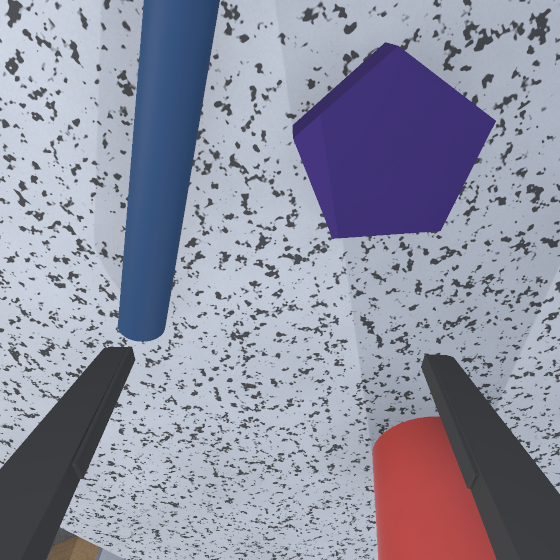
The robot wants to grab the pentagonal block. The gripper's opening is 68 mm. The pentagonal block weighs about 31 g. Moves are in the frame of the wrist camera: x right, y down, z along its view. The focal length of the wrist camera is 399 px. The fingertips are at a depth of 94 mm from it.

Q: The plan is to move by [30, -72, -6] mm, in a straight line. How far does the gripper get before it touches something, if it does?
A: All the way

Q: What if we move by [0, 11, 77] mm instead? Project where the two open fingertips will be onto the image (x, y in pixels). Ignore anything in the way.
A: [199, 345] and [358, 349]

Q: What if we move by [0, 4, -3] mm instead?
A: [128, 373] and [427, 380]

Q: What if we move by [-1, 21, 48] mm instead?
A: [179, 386] and [370, 390]

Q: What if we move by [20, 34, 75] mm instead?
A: [246, 400] and [407, 404]

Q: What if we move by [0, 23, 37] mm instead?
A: [174, 402] and [382, 407]

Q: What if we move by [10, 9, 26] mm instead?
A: [199, 366] and [425, 372]
